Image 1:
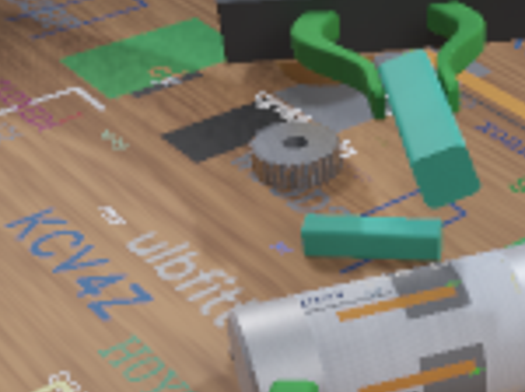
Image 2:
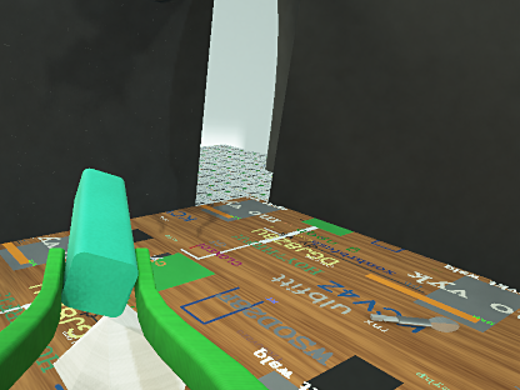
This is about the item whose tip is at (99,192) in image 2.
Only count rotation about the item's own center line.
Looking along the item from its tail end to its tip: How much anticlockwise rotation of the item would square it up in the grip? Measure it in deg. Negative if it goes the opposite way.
16.8

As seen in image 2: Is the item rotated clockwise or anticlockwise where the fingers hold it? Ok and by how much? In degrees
16.8° clockwise
